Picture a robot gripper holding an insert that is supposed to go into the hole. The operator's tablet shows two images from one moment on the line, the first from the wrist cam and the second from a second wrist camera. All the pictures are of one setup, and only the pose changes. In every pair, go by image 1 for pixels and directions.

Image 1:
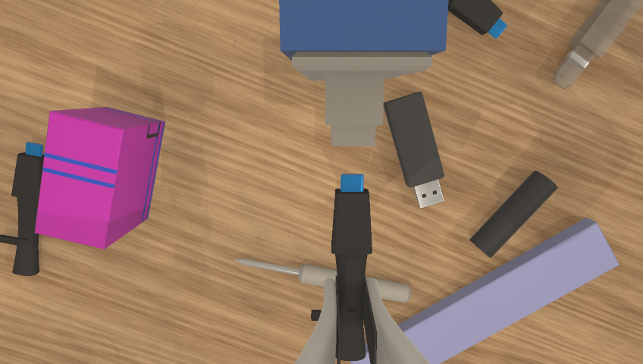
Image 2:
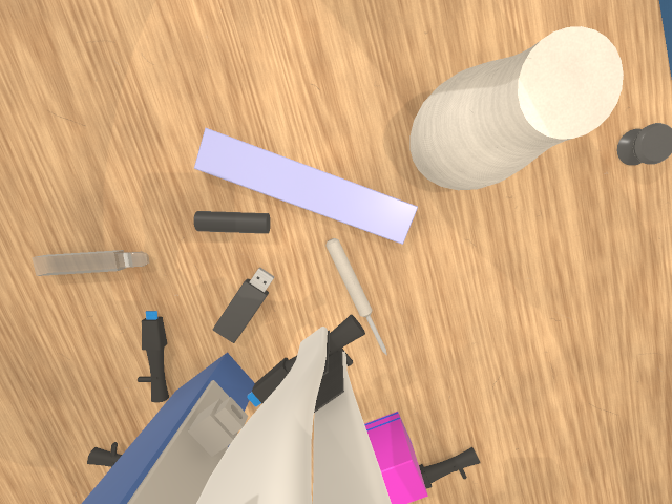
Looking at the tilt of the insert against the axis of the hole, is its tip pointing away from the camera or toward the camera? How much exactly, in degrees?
0°

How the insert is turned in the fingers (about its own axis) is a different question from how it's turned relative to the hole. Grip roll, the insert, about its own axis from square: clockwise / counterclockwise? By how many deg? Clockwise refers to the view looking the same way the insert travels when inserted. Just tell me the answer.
0°
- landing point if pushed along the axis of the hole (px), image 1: [352, 144]
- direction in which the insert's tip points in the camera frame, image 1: [0.00, -0.98, -0.20]

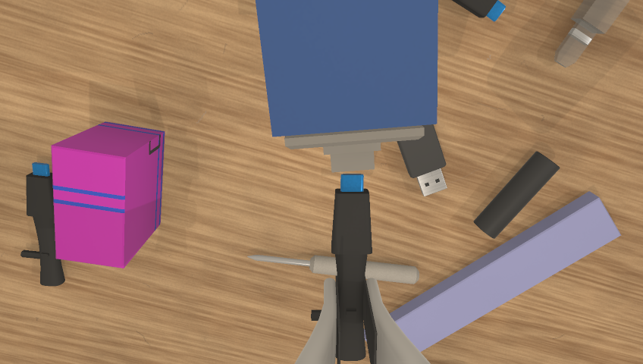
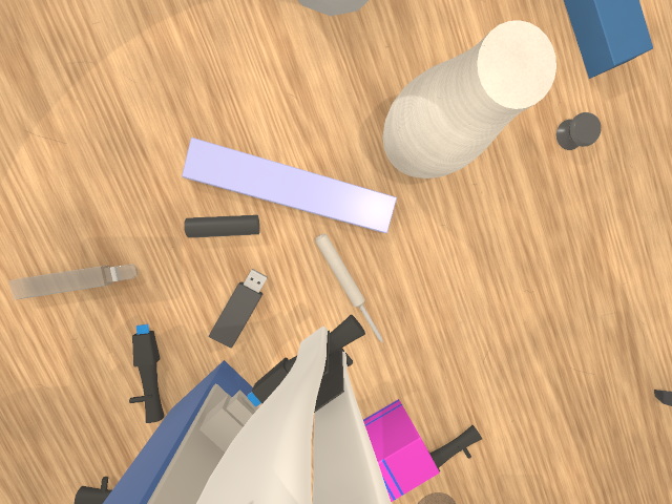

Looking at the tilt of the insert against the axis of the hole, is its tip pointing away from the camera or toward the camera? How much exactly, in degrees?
away, 8°

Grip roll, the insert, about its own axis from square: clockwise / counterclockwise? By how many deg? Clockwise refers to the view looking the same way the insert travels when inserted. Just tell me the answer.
0°
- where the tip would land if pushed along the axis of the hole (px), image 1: [351, 167]
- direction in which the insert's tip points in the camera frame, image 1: [0.00, -0.98, -0.20]

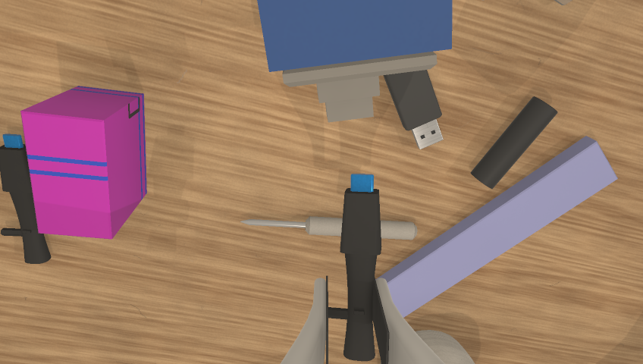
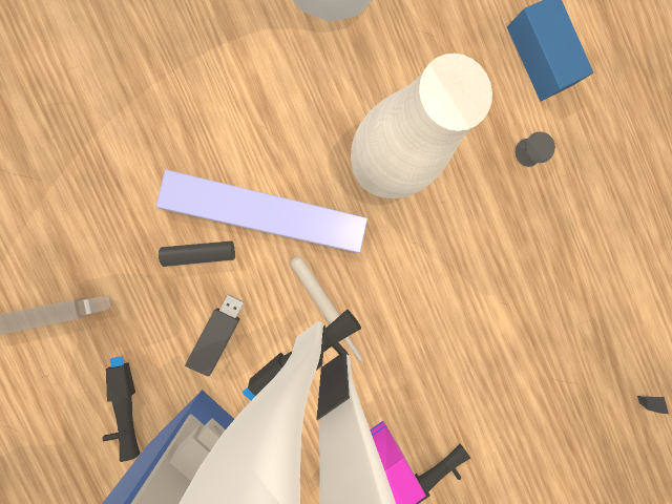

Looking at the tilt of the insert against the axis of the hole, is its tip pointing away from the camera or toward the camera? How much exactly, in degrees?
away, 13°

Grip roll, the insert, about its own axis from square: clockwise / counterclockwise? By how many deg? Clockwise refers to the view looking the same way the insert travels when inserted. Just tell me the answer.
counterclockwise, 9°
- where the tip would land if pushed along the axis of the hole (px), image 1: [357, 114]
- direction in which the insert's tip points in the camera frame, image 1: [0.00, -0.98, -0.20]

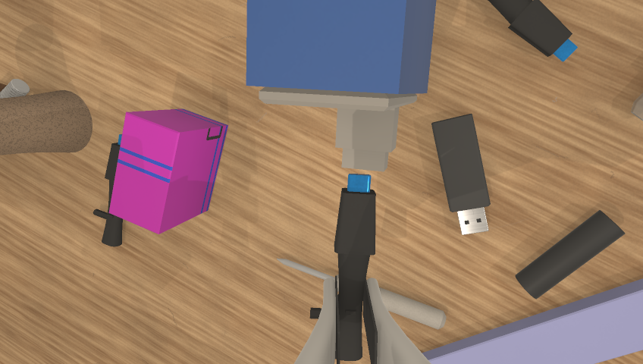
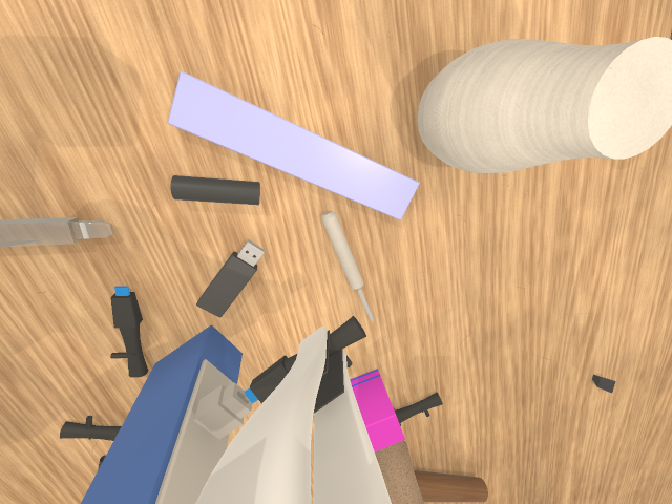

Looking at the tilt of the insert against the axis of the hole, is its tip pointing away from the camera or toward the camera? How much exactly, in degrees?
away, 1°

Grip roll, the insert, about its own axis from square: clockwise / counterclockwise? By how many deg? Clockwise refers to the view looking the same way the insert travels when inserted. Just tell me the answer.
0°
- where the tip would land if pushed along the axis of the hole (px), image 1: [360, 167]
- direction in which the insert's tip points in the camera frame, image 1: [0.06, -0.98, -0.20]

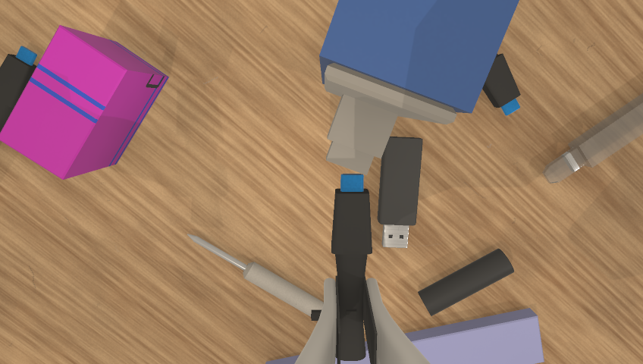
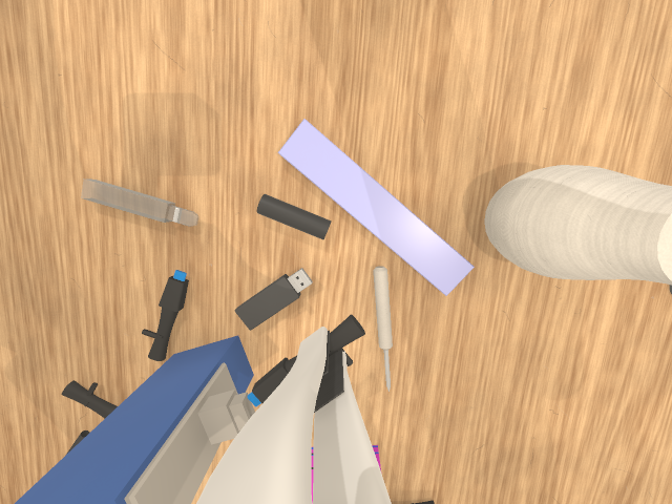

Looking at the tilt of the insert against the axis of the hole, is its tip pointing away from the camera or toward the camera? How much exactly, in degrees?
toward, 4°

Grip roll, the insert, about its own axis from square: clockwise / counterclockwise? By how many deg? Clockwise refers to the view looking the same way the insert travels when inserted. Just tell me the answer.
0°
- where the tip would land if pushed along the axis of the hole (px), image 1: [354, 168]
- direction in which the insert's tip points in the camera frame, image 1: [0.00, -0.98, -0.20]
